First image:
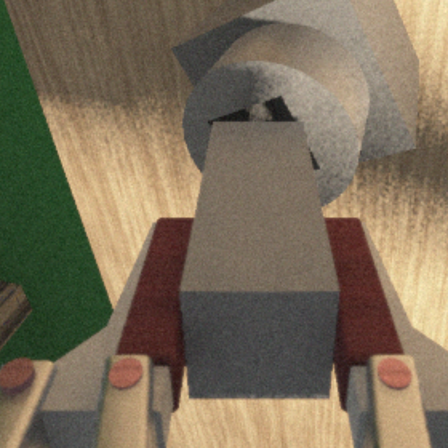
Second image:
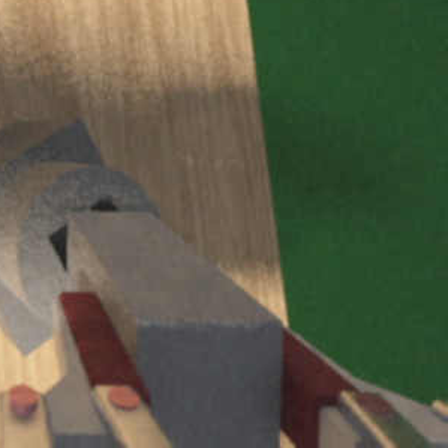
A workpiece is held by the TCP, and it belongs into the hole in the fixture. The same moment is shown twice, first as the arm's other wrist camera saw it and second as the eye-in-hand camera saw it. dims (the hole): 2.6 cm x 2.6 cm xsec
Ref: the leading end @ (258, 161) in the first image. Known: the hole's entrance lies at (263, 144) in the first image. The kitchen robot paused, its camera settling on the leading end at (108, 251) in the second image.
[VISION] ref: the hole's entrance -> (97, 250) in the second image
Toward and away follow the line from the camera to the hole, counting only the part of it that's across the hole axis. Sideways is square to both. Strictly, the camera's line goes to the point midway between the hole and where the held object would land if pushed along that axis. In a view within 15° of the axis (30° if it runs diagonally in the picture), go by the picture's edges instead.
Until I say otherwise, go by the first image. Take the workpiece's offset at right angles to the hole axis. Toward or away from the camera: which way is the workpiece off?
Away from the camera
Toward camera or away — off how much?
0.9 mm away from the camera.
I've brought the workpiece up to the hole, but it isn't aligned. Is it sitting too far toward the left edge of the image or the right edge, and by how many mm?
The right edge, 0.7 mm
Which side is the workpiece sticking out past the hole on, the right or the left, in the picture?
right
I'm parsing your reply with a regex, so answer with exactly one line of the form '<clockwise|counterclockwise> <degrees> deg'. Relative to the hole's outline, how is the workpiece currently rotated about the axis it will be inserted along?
clockwise 28 deg
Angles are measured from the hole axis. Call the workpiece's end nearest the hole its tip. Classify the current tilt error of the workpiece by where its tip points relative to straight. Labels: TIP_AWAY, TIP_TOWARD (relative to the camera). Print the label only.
TIP_AWAY
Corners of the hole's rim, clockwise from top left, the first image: (207, 121), (281, 95), (320, 168), (247, 187)
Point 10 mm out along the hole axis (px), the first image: (253, 164)
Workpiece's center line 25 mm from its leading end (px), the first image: (258, 212)
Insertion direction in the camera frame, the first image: [0.29, -0.50, 0.82]
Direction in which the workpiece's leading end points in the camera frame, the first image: [0.00, -0.40, 0.92]
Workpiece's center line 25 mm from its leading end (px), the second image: (135, 289)
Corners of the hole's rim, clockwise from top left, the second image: (47, 237), (109, 193), (145, 262), (84, 308)
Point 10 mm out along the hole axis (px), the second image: (115, 257)
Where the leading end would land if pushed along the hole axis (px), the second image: (96, 246)
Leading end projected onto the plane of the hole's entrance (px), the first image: (264, 148)
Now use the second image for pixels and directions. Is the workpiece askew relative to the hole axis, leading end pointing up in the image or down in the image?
Up
